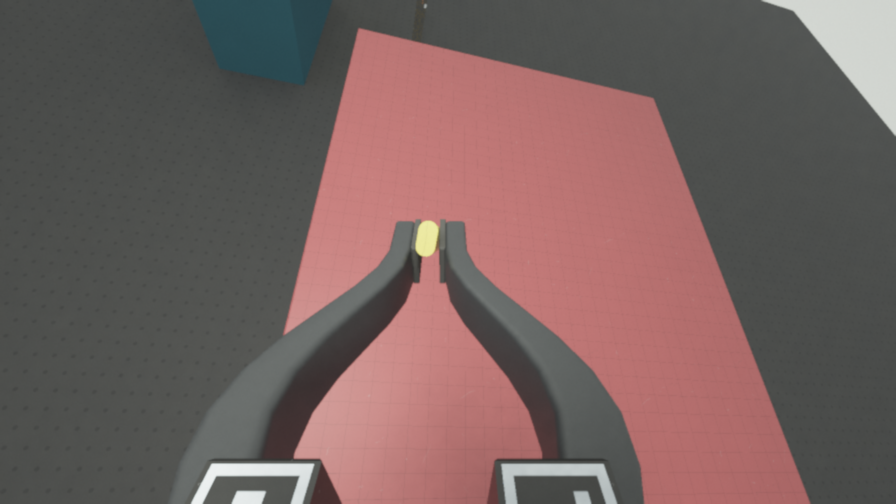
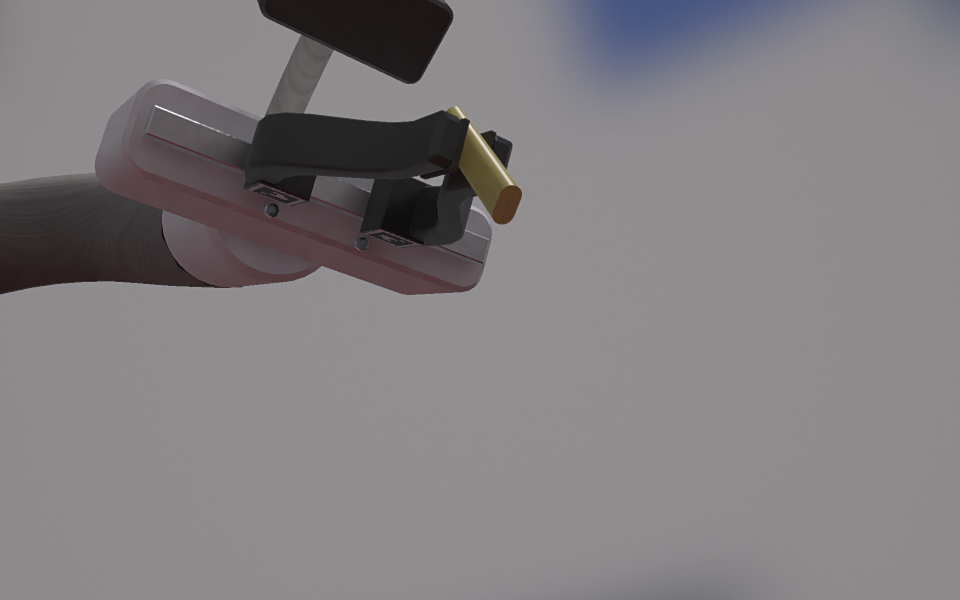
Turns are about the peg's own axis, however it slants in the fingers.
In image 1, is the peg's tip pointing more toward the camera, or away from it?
away

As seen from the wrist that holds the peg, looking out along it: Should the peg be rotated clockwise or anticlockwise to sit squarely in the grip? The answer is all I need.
anticlockwise
